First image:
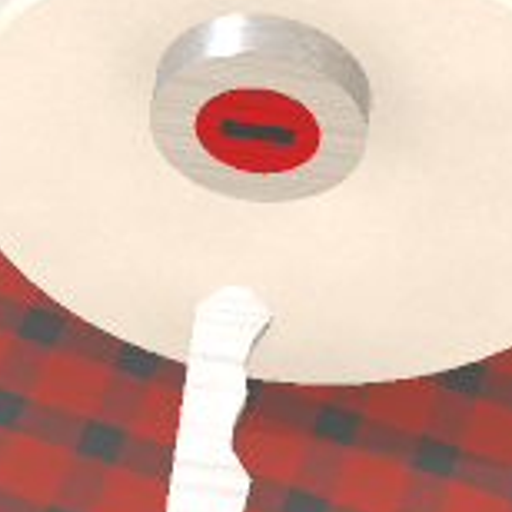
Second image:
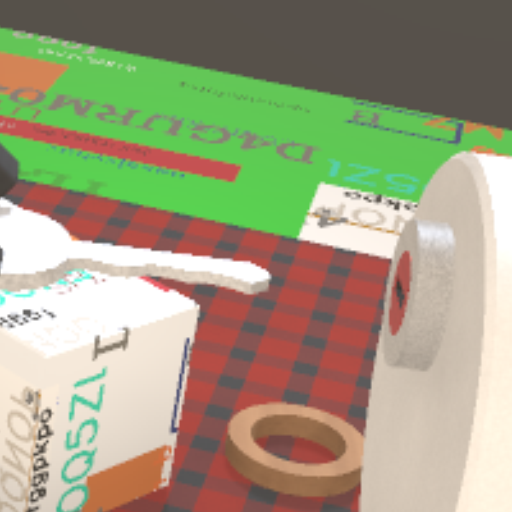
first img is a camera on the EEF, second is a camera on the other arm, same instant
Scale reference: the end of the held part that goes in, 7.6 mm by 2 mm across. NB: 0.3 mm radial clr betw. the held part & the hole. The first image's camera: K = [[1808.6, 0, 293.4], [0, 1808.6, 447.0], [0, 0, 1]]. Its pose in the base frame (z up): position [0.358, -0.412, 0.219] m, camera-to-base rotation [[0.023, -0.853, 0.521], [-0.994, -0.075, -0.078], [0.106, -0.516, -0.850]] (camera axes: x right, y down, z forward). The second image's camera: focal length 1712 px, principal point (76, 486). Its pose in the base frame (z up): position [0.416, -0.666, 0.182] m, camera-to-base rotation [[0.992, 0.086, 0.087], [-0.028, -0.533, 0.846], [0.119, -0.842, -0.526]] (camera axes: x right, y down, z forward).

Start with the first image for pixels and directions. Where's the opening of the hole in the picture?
(257, 131)

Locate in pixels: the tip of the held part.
(237, 292)

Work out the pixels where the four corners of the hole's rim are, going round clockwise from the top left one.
(221, 118), (296, 129), (294, 145), (219, 134)

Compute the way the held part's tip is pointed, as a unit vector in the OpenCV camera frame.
[0.09, -0.85, 0.53]

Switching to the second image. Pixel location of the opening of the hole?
(400, 293)

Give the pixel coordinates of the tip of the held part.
(268, 280)

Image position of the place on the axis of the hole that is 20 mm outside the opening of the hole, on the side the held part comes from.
(275, 277)

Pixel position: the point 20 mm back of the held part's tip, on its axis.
(143, 265)

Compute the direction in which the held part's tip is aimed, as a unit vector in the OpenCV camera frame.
[0.99, 0.12, 0.03]

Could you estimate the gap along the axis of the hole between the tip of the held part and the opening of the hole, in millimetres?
21

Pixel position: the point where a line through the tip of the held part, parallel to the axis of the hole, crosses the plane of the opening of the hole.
(399, 297)

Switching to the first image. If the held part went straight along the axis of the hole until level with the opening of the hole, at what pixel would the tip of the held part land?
(258, 136)

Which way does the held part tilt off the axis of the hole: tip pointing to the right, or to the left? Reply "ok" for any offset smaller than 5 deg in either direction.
ok

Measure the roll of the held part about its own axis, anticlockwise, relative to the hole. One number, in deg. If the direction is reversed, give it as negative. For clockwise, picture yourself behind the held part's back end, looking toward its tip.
0

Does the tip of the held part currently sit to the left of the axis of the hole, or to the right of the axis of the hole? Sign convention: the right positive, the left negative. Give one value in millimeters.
0

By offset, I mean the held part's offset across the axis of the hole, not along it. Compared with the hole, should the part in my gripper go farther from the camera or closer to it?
It should go closer to the camera.

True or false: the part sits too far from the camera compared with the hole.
True
